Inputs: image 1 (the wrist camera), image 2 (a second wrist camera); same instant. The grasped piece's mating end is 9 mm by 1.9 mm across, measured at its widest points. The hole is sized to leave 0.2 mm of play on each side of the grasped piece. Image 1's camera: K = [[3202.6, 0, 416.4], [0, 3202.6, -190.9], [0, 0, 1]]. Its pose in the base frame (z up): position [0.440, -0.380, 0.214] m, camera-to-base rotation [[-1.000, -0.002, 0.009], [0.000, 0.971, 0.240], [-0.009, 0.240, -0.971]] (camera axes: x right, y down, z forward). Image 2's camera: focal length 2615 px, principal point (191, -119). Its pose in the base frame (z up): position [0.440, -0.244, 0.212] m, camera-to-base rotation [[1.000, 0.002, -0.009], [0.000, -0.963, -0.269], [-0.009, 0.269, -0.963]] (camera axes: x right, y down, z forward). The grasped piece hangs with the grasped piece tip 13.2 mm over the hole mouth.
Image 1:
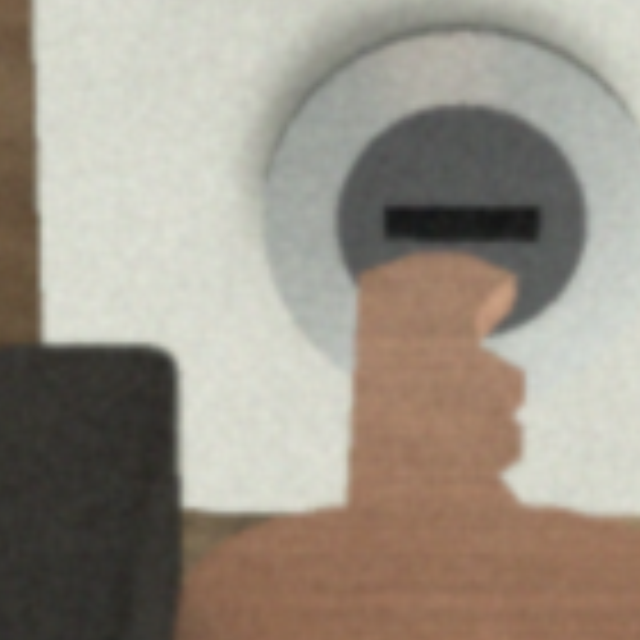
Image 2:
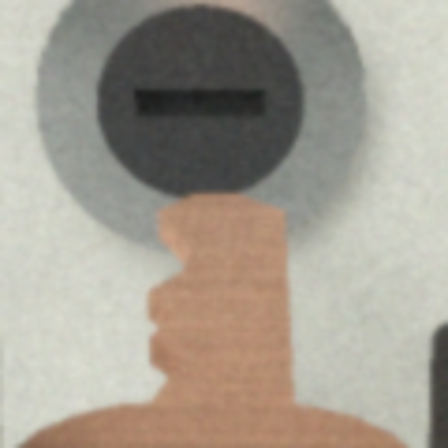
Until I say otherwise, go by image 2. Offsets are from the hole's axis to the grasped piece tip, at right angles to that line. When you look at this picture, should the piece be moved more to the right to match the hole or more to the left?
left
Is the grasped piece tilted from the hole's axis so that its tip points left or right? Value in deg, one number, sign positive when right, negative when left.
0.3
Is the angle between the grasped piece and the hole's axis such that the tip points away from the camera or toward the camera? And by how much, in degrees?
0.1° away
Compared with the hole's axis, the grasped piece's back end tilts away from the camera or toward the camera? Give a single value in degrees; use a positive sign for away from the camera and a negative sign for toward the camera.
-0.1
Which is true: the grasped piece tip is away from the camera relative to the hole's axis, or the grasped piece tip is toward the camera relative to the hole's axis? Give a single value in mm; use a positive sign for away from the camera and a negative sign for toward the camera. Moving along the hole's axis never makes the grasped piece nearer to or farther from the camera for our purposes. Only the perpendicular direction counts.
2.4
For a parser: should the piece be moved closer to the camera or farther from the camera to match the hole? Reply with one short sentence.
It should be moved closer to the camera.
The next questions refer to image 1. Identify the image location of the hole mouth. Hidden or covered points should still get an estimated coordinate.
(461, 223)
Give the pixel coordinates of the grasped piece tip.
(441, 269)
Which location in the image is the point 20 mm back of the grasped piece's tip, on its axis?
(442, 424)
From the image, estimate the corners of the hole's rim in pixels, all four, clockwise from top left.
(383, 205), (540, 206), (540, 241), (383, 240)
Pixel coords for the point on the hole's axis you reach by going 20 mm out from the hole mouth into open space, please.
(463, 360)
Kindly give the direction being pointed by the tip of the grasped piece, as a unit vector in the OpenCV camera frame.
[0.00, -0.24, 0.97]
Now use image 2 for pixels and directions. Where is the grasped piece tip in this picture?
(216, 206)
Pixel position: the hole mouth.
(200, 103)
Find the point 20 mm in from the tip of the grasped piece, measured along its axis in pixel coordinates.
(215, 335)
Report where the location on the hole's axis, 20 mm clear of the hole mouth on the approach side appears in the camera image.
(198, 211)
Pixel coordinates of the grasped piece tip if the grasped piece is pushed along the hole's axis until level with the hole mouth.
(216, 134)
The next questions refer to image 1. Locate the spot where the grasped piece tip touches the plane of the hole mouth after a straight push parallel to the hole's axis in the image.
(441, 184)
